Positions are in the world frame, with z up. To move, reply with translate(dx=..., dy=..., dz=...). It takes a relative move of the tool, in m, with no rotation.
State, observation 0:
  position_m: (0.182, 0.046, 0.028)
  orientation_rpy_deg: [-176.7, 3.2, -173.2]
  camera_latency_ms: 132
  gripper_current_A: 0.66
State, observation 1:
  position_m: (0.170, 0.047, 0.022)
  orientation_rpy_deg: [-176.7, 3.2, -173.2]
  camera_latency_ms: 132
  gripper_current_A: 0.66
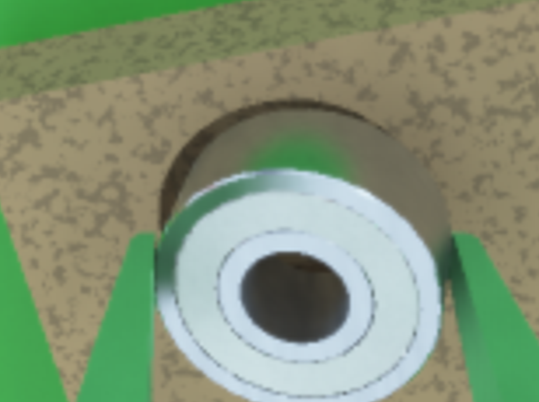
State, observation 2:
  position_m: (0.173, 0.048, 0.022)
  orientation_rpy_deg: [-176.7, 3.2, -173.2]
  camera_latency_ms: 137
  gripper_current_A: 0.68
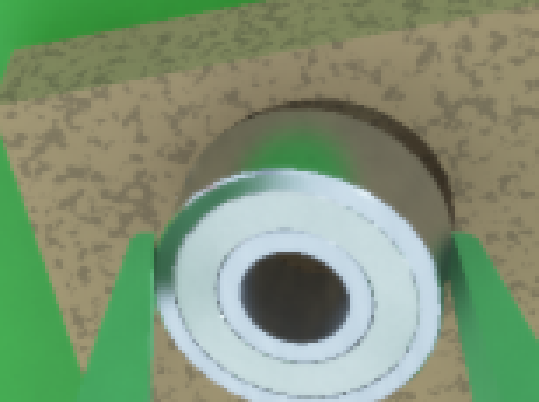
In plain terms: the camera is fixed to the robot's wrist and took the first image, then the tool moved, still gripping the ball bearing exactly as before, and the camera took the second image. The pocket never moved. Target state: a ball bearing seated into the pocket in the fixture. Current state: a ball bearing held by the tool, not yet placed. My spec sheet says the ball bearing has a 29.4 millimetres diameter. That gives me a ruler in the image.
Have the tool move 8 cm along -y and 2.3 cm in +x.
translate(dx=0.023, dy=-0.080, dz=0.000)

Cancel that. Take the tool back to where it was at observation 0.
translate(dx=0.009, dy=-0.002, dz=0.006)

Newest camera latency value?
137 ms
